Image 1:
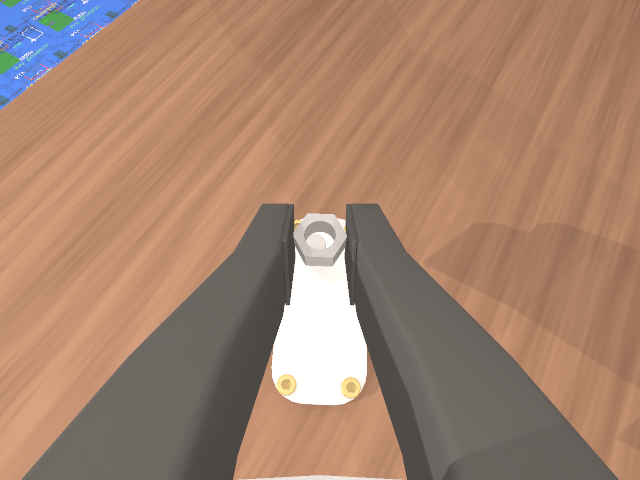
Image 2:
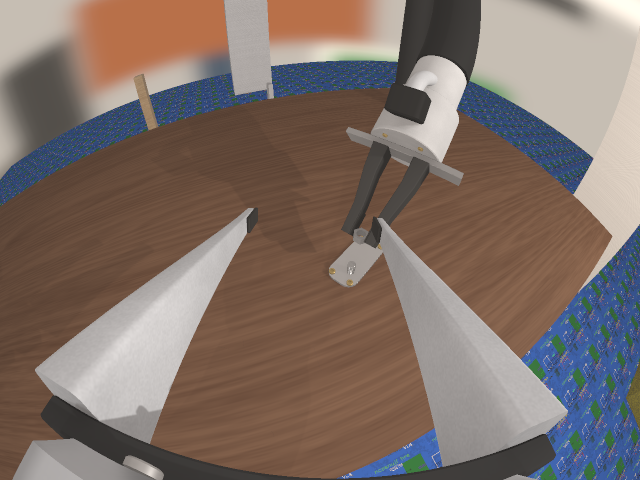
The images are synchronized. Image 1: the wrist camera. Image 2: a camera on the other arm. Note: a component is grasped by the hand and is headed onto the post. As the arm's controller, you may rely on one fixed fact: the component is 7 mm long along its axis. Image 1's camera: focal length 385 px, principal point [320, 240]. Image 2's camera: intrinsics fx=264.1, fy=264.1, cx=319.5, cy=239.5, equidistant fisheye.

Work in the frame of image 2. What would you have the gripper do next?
Move the component 3.5 mm to the left and 11.1 mm toward the viewer. Then slide it straight on.
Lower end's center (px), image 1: [319, 245]
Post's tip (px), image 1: [314, 243]
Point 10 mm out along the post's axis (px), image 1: [315, 231]
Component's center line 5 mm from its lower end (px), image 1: [319, 237]
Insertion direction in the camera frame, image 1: [-0.02, 0.42, 0.91]
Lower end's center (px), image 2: [360, 238]
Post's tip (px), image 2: [351, 264]
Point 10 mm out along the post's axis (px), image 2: [353, 257]
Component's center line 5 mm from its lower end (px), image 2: [360, 234]
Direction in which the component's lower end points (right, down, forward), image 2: [-0.02, 0.66, 0.75]
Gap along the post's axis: 24.4 mm
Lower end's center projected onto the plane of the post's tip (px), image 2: [357, 255]
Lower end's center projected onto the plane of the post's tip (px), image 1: [318, 274]
